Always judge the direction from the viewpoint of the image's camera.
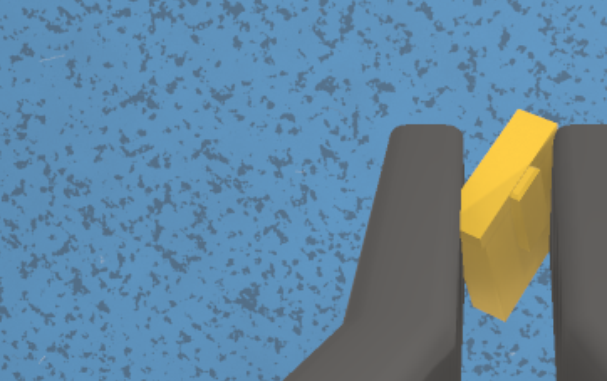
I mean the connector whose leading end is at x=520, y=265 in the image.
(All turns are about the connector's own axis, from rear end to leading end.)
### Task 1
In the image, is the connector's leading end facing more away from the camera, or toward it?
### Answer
Away
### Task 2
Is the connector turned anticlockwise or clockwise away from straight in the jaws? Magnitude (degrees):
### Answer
31° clockwise
